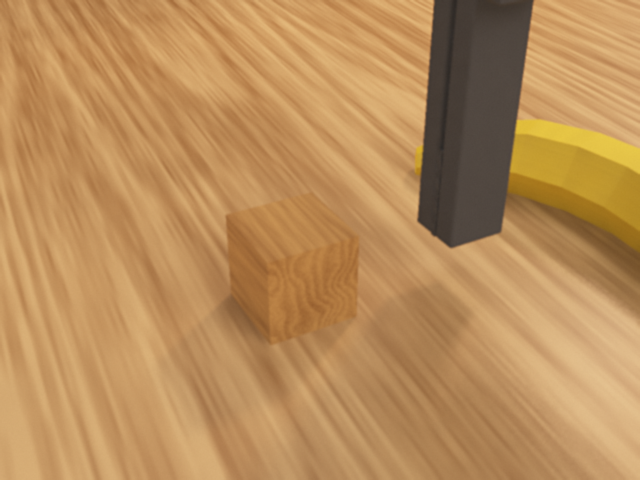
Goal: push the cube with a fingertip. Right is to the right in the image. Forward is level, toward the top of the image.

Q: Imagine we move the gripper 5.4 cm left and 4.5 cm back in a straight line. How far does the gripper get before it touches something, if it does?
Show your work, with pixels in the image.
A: Path of the gripper's tip: (458, 227) to (288, 311)
Height above the table: 1.7 cm to 1.7 cm
After 3.2 cm, a finger hits the cube at (343, 256).
Answer: About 3.2 cm
